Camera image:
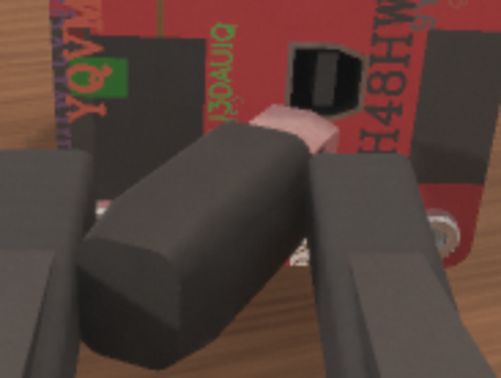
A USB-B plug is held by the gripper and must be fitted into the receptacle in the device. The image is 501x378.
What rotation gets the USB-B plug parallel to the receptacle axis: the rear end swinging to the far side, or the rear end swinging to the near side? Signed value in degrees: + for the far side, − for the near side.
+15

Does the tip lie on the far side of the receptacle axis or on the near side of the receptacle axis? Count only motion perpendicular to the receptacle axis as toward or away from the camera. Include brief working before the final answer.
Tip at x=304, y=146, receptacle at x=326, y=83
Gap along the axis ≈ 11.0 mm
Pushed straight in, it lands at x=297, y=97
Its miss has a component of 8.4 px to the far side
Scale that way ≈ 8.05 px/mm
Offset = 8.4 / 8.05 = 1.0 mm
Answer: Far side

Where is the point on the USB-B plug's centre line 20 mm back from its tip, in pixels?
x=226, y=216

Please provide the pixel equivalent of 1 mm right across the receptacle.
9.1

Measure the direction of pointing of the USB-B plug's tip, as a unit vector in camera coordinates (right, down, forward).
[0.38, -0.40, 0.83]

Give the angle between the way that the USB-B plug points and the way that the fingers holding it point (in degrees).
26°

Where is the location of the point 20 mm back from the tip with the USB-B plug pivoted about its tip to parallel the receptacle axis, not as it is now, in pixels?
x=320, y=258
